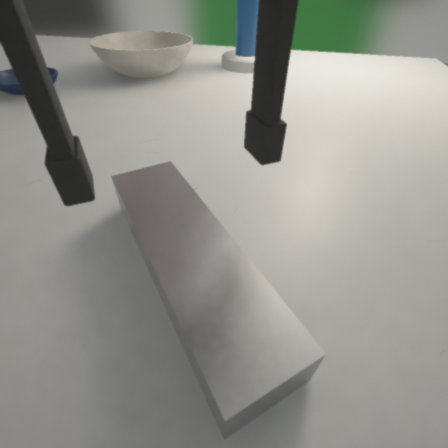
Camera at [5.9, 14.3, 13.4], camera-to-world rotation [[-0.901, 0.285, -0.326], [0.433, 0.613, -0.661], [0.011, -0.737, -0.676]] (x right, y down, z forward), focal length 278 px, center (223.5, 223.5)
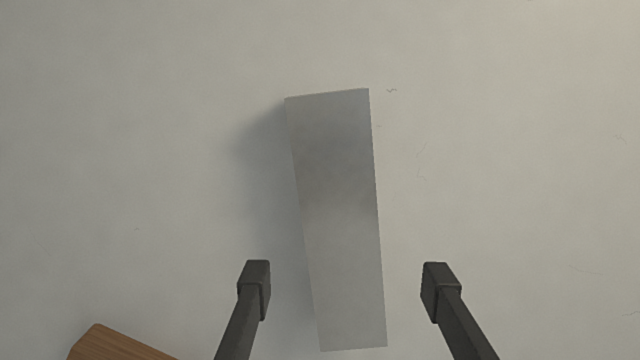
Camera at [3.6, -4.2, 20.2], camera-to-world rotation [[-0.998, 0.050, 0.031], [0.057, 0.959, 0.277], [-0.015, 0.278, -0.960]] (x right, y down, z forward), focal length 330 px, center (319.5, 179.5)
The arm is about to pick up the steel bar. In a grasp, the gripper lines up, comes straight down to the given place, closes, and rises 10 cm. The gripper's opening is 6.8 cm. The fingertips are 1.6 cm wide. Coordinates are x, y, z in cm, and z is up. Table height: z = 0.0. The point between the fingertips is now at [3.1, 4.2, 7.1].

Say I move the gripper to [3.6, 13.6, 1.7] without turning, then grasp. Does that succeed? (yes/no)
no
